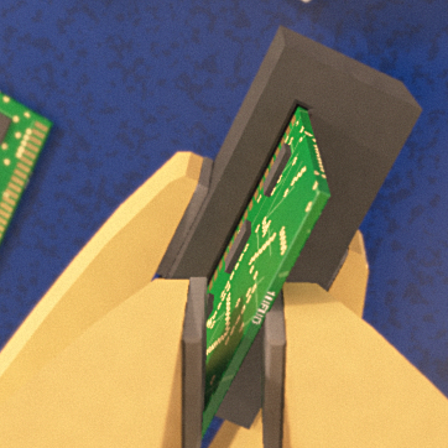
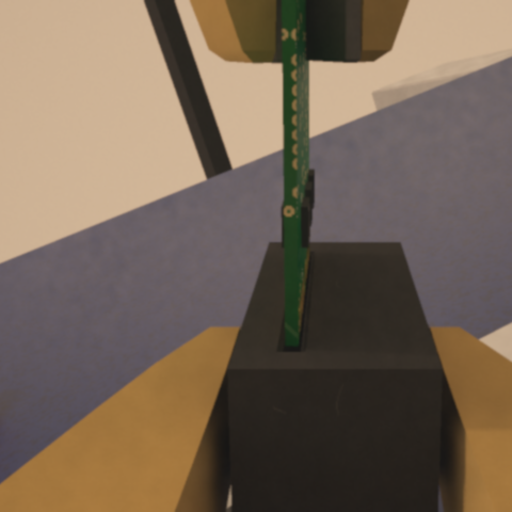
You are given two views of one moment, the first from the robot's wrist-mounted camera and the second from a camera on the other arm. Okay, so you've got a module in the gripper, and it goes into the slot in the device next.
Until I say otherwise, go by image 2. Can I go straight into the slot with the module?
Yes. It's lined up and straight, so slide it straight in.
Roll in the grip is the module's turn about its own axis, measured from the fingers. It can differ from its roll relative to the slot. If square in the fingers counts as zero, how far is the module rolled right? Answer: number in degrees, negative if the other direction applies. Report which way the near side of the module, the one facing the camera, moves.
-24
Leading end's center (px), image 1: (236, 240)
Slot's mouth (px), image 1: (236, 240)
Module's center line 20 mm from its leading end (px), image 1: (235, 286)
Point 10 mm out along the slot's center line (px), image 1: (235, 262)
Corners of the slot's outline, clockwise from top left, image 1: (297, 104), (309, 109), (180, 365), (168, 360)
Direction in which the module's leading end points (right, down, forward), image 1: [0.03, -0.30, 0.95]
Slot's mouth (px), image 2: (299, 291)
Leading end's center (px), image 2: (299, 290)
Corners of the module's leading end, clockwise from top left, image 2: (300, 252), (309, 252), (298, 345), (285, 345)
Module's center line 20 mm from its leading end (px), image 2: (299, 159)
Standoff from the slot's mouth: 0.2 mm
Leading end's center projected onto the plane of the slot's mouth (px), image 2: (299, 291)
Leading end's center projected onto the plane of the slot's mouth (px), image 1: (236, 239)
